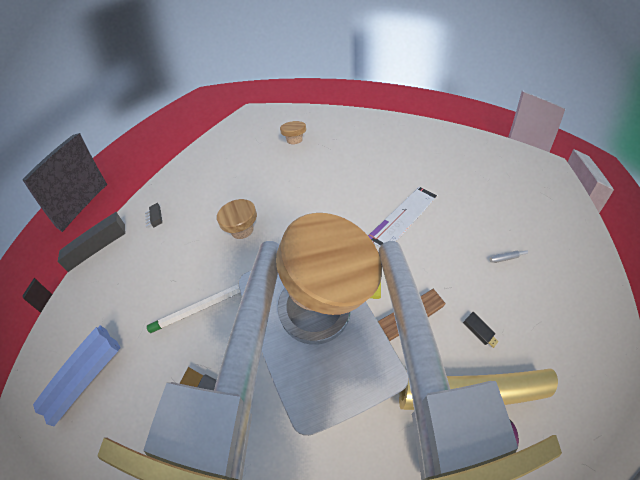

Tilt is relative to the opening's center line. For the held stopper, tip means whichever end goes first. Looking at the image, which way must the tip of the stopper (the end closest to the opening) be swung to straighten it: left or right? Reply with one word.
right
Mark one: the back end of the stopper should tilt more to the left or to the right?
left
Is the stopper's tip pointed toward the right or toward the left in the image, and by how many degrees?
Toward the left, 21.0°
